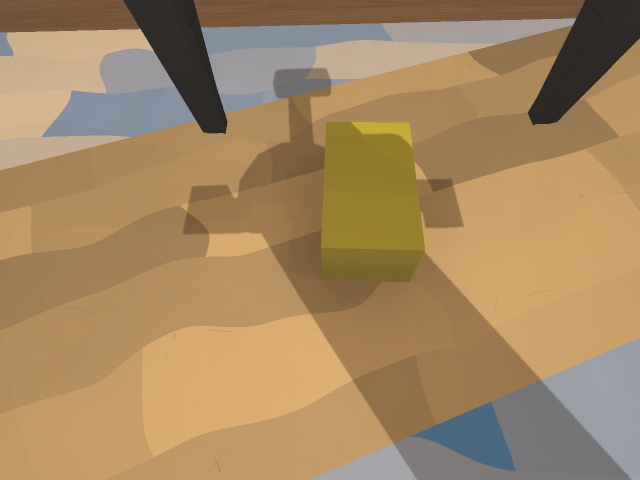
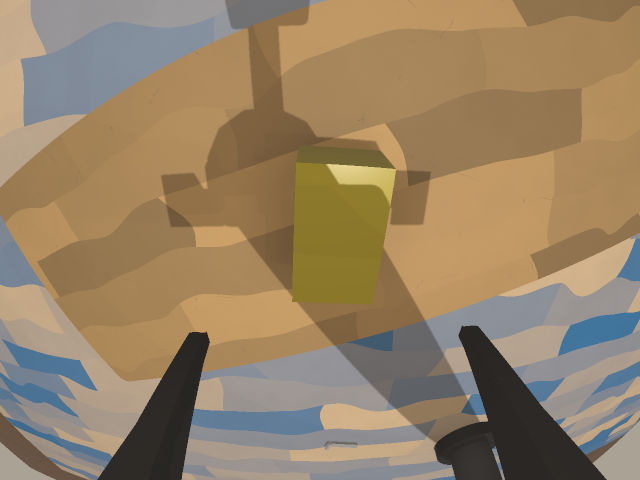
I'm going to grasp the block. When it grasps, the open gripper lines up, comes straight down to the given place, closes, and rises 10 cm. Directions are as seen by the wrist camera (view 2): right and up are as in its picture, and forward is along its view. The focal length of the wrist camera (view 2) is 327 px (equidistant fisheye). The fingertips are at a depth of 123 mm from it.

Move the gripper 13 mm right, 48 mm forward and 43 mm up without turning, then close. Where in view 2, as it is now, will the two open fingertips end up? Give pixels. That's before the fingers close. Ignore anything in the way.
(259, 231) and (447, 230)

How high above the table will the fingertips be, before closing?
20 mm

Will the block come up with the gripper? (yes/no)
yes
